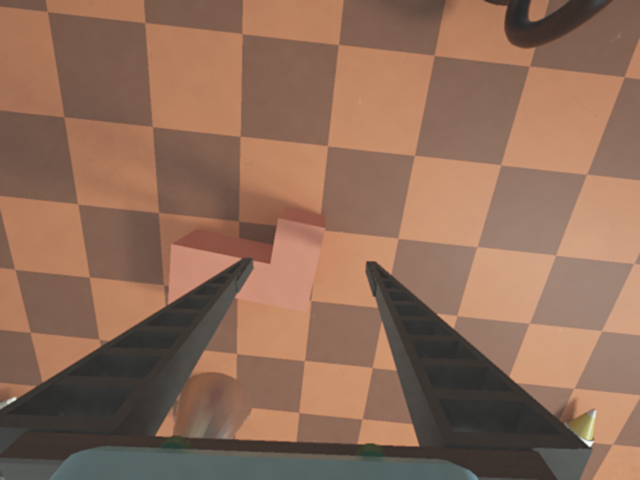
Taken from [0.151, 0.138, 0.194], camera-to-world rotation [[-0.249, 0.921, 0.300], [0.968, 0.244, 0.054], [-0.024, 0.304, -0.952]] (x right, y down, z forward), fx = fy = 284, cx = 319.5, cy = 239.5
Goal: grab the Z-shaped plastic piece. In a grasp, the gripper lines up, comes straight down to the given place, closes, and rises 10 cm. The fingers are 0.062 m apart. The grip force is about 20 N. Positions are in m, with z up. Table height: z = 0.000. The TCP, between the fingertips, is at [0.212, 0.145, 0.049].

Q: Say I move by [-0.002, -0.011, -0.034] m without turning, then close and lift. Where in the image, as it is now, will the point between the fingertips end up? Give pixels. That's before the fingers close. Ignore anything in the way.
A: [297, 238]

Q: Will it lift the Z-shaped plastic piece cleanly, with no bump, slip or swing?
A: Yes
